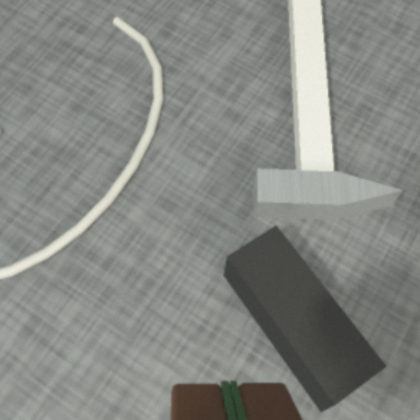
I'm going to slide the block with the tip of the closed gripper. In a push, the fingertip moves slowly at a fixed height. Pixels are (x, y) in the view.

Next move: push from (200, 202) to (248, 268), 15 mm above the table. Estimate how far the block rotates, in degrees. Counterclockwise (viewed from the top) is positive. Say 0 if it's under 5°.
0
